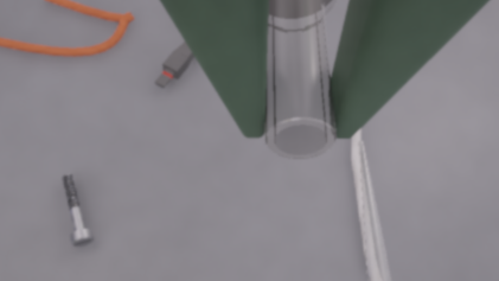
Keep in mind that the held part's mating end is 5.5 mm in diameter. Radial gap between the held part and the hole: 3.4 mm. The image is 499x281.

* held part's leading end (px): (360, 142)
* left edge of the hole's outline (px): (274, 143)
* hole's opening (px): (300, 140)
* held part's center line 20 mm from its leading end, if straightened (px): (371, 219)
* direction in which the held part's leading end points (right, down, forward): [0.00, -0.84, 0.54]
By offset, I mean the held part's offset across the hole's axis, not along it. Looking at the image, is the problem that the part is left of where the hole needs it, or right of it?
It's right of it.
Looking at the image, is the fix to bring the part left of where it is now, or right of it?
The fix is to bring it left.
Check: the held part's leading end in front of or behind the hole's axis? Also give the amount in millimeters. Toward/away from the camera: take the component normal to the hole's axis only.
2.7 mm behind
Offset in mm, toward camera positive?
-2.7 mm
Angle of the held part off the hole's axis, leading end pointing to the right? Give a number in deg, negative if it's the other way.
0
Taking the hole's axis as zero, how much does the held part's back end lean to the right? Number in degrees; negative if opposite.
0
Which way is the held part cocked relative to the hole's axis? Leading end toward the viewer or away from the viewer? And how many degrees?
0 degrees
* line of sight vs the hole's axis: 55 degrees
